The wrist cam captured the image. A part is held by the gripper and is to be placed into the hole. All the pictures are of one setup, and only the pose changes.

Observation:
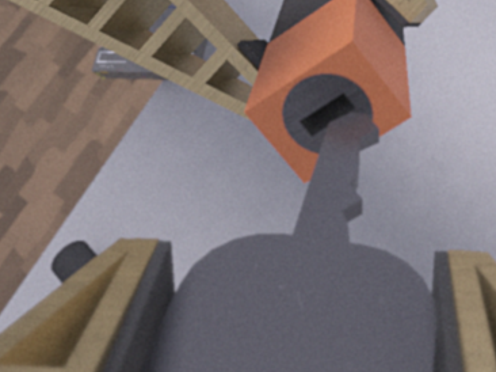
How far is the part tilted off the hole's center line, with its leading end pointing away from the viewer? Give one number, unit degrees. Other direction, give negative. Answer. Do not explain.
-9

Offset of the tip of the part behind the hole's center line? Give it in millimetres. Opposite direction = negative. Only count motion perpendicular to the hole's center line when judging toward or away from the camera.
-1

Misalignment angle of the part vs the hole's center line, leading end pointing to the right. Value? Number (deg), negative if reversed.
+7

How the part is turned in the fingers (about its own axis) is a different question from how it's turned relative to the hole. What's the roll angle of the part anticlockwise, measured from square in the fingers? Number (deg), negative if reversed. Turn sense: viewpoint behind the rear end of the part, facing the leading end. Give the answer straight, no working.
+1
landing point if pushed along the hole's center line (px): (358, 113)

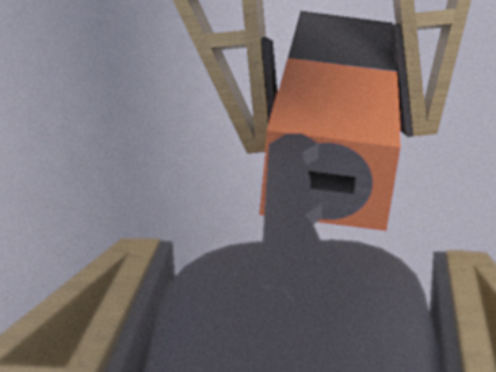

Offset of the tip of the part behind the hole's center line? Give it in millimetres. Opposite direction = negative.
-6

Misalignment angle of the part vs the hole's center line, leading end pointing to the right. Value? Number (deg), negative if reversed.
-6

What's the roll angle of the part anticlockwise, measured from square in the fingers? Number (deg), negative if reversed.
0
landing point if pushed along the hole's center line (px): (294, 139)

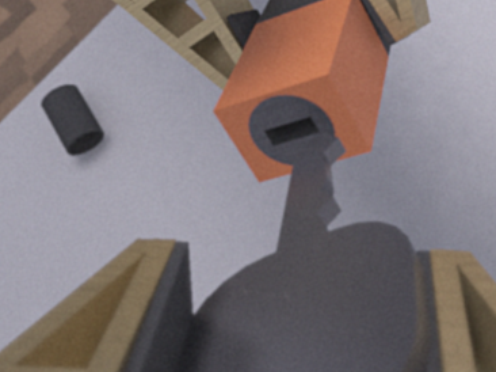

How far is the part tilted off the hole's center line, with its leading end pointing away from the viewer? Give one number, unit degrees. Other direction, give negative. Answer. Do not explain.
+11

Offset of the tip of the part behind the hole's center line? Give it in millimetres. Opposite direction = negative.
-2

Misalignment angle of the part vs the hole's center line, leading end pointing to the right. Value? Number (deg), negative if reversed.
-4

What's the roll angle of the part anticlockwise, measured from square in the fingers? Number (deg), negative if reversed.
+27
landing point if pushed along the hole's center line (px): (325, 132)

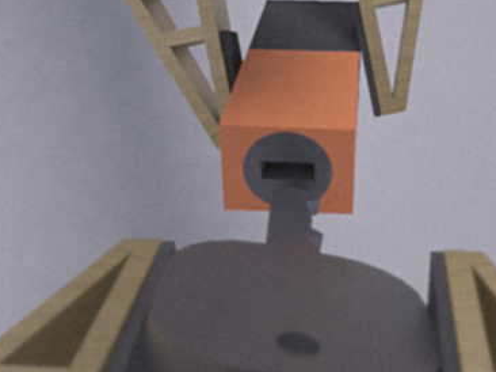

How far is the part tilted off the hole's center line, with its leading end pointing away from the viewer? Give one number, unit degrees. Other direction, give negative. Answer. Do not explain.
+19

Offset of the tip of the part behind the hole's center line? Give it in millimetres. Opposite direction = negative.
+4

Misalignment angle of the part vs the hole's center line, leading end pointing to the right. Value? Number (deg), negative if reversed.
-2

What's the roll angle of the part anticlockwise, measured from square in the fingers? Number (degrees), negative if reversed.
-10
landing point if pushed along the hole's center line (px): (296, 192)

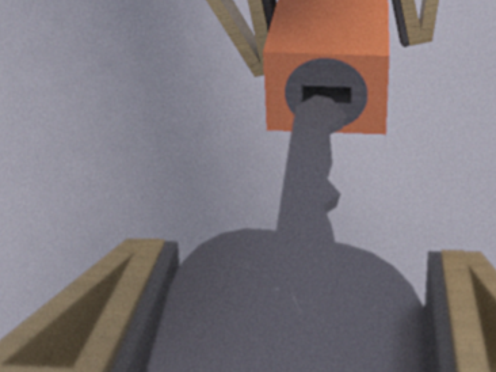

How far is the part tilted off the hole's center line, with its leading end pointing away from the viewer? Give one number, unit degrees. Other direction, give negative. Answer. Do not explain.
-7

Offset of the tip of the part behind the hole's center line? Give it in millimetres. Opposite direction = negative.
-6

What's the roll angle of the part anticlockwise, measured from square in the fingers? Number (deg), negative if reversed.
-13
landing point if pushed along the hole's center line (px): (327, 62)
